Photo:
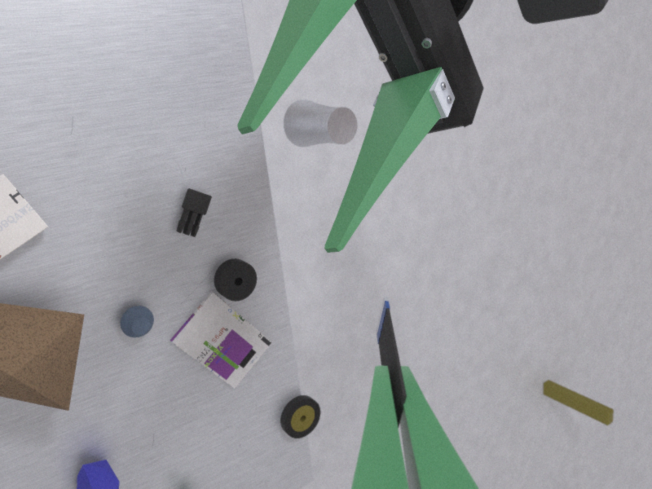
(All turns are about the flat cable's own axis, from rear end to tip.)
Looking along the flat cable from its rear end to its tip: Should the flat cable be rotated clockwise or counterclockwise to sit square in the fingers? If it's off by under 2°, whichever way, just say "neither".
counterclockwise

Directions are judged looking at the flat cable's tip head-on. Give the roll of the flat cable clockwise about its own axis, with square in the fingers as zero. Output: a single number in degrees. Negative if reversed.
-12

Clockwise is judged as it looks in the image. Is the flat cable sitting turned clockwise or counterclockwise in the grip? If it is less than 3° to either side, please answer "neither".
clockwise

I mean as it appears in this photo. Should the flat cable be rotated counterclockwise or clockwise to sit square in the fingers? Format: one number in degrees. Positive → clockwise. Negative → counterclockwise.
-12
